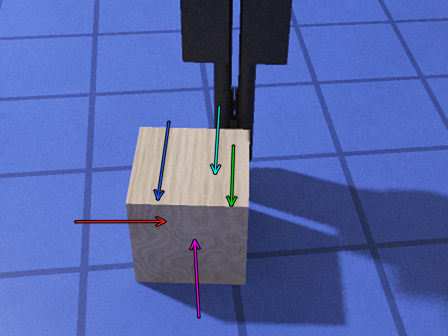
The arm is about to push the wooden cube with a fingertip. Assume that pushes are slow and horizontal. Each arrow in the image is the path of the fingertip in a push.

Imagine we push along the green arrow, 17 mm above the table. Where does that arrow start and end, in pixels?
From (233, 145) to (231, 205)

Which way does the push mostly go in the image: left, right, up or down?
down

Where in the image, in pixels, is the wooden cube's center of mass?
(192, 205)

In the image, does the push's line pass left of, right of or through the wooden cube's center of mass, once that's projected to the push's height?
Right of it

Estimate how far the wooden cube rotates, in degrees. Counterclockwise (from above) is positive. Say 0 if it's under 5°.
-32
